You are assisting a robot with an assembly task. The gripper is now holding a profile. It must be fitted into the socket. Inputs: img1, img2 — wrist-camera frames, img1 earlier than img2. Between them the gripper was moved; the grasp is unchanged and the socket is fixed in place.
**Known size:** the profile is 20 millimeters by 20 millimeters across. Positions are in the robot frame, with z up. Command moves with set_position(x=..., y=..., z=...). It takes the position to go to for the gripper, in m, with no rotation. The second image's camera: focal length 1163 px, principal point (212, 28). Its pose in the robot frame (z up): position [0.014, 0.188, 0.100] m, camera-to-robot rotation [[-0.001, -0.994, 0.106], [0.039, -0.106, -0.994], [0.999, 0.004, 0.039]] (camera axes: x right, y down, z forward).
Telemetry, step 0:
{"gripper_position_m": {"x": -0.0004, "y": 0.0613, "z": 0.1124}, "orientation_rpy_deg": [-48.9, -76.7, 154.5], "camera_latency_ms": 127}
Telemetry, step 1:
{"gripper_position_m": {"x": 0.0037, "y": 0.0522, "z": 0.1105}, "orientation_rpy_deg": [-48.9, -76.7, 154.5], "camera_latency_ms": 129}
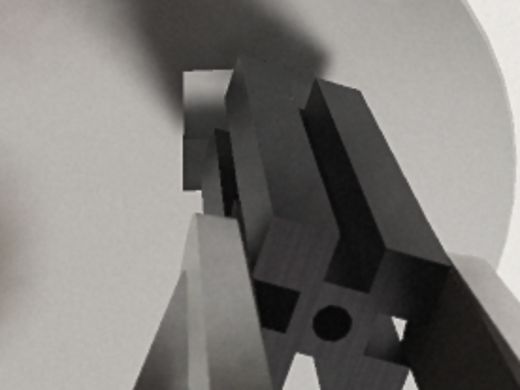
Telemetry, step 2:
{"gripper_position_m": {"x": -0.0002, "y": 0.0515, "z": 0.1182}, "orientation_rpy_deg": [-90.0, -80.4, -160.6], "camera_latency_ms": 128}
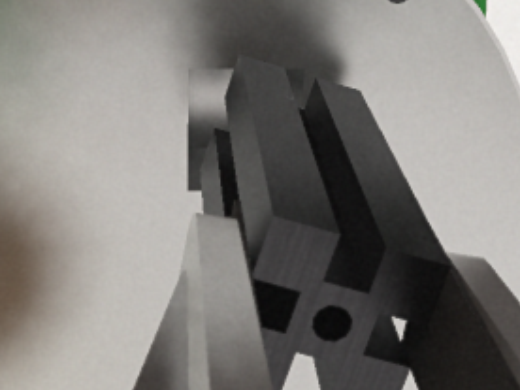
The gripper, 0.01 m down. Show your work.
Now at {"x": -0.0002, "y": 0.0515, "z": 0.1182}
Move by {"x": 0.0000, "y": 0.0000, "z": -0.0100}
x: -0.0002 + 0.0000 = -0.0002
y: 0.0515 + 0.0000 = 0.0515
z: 0.1182 - 0.0100 = 0.1082
Answer: set_position(x=-0.0002, y=0.0515, z=0.1082)
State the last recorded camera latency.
128 ms
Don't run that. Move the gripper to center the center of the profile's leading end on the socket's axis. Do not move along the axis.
set_position(x=-0.0023, y=0.0507, z=0.1144)
